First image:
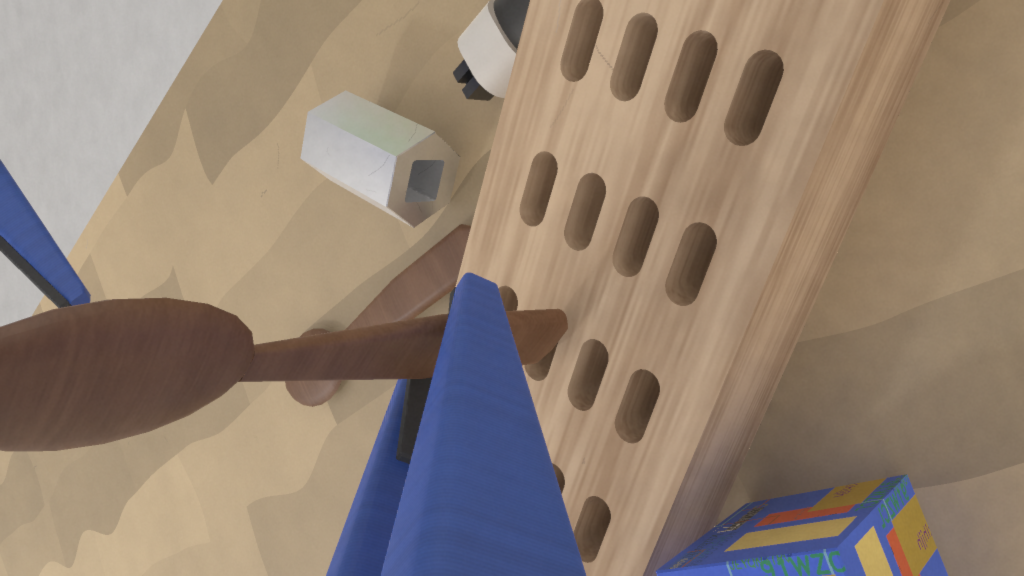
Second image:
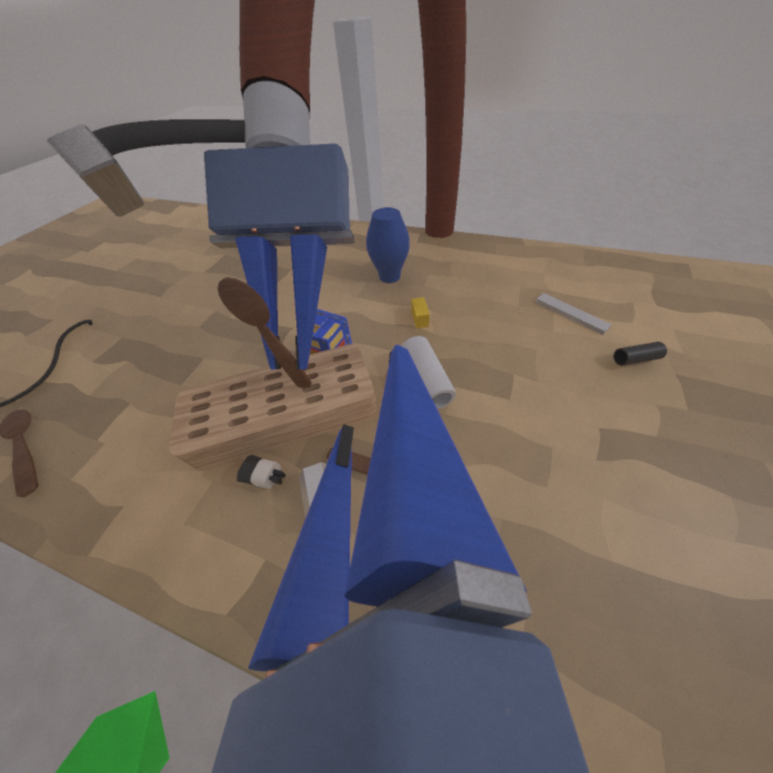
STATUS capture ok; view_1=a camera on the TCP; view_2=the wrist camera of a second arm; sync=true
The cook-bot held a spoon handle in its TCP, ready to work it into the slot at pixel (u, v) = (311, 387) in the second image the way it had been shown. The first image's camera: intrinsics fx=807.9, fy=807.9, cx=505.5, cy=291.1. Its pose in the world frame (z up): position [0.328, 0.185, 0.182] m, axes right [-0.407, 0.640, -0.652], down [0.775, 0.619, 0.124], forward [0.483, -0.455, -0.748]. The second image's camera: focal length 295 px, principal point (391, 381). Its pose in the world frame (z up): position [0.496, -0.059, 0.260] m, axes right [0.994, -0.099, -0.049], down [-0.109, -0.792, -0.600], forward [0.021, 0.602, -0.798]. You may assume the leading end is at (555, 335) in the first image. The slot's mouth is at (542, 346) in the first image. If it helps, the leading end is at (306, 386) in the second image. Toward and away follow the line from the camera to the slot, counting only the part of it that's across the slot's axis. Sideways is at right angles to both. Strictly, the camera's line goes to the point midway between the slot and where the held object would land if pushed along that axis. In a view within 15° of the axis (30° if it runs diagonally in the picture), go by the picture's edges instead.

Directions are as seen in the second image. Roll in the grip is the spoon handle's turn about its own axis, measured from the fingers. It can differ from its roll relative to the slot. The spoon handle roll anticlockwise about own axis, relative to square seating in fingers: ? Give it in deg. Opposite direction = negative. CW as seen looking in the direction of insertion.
4

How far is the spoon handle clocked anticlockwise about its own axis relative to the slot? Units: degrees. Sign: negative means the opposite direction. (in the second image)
-16

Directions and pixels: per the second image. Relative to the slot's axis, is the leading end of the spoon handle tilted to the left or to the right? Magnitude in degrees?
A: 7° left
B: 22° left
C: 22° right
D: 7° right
D

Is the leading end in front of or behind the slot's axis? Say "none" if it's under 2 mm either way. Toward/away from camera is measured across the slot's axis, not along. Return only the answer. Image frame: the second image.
behind

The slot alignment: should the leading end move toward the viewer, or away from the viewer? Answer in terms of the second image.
toward
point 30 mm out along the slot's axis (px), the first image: (452, 371)
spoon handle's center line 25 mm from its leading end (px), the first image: (485, 341)
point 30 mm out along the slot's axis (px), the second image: (302, 367)
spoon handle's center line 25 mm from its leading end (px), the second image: (294, 371)
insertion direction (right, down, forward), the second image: [0.05, 0.60, 0.80]
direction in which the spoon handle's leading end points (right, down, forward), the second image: [0.16, 0.56, 0.81]
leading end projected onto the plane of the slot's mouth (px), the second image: (306, 386)
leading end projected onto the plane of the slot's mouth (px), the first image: (557, 335)
